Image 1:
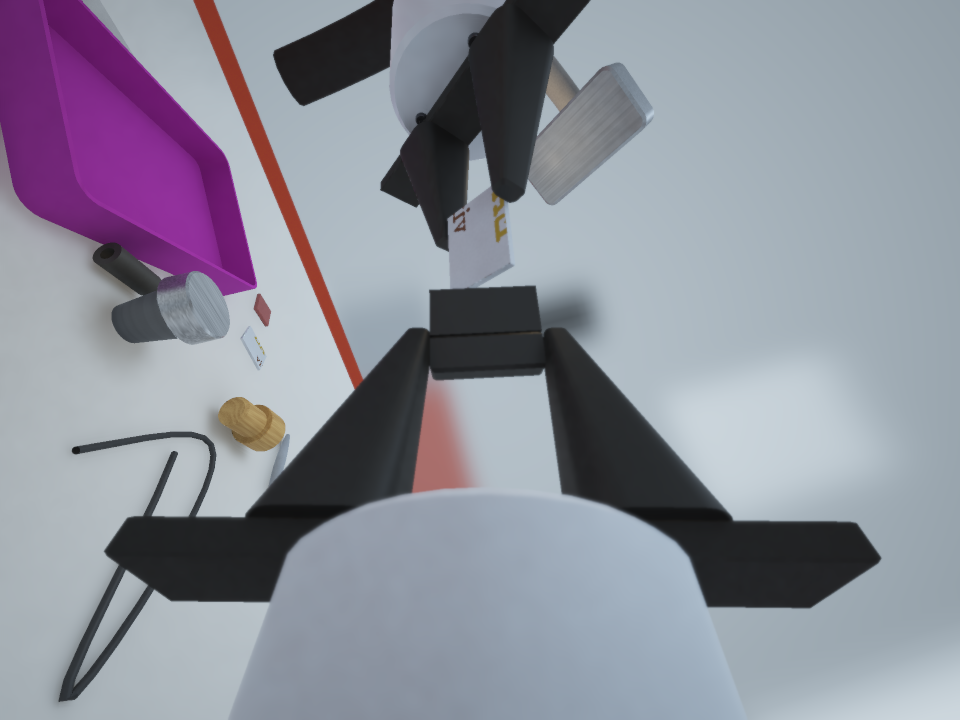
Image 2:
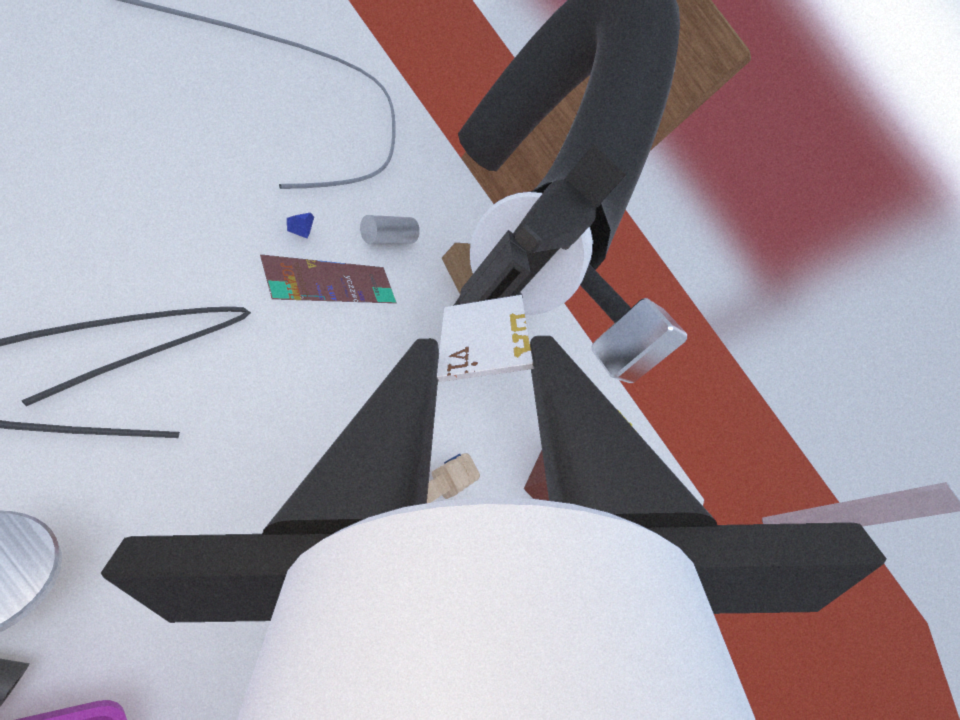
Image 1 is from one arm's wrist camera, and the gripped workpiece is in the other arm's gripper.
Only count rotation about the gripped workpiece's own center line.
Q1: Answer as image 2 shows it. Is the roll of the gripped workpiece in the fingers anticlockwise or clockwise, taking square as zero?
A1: Anticlockwise
